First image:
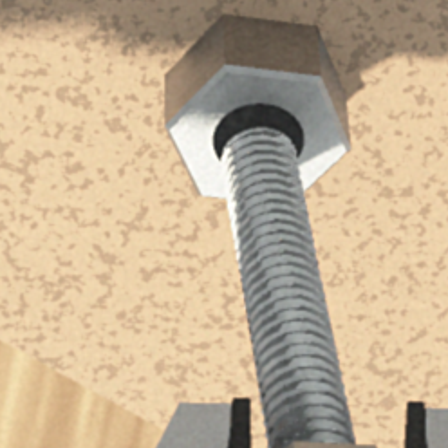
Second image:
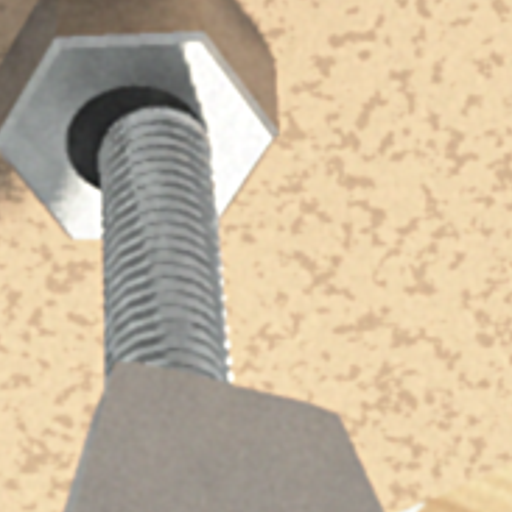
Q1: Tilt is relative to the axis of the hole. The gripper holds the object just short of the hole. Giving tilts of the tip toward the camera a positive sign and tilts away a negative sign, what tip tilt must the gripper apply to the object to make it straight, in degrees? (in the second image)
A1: +5°

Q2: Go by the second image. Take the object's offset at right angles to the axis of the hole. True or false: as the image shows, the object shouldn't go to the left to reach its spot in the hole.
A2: False

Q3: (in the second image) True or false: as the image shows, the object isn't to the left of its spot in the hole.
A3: True
